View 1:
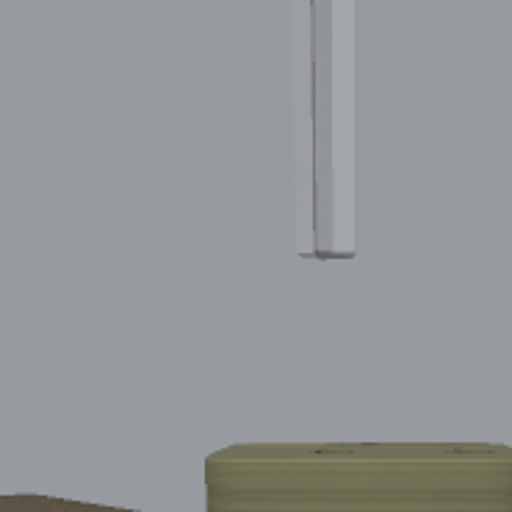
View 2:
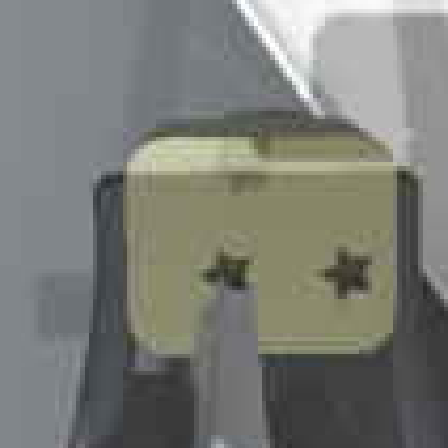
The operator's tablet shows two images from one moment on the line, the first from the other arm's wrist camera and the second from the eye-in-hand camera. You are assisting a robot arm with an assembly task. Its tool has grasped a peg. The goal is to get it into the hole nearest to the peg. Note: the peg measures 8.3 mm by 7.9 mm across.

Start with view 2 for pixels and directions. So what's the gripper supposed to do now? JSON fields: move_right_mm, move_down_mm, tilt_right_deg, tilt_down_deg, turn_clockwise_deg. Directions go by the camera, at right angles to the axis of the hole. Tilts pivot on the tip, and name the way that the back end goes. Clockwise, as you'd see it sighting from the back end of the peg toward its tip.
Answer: {"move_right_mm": 0.0, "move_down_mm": 0.0, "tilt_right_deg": 0, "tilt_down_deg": 0, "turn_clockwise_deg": 0}
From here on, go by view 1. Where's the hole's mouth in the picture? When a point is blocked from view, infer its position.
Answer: (330, 451)
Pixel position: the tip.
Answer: (328, 256)
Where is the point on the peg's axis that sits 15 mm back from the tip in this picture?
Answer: (327, 136)
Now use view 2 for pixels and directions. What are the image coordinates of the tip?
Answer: (228, 306)
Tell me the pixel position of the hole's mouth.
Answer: (228, 275)
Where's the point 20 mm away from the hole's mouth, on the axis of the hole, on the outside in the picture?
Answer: (228, 298)
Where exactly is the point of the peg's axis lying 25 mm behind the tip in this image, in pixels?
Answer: (229, 344)
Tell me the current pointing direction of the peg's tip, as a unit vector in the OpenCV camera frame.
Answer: [0.01, -0.20, 0.98]
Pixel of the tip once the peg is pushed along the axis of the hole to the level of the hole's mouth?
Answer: (228, 275)
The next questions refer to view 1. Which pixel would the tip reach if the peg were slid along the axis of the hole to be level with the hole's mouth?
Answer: (330, 451)
